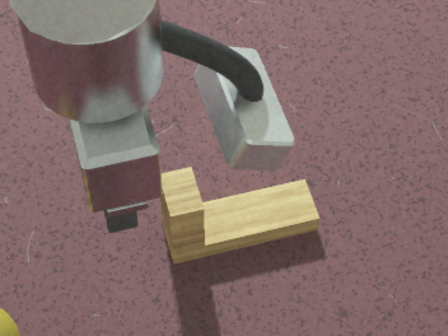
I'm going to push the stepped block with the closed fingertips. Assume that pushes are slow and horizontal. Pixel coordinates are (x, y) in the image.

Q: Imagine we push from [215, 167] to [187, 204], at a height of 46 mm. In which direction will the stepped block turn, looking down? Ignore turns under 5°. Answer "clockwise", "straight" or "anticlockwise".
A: anticlockwise
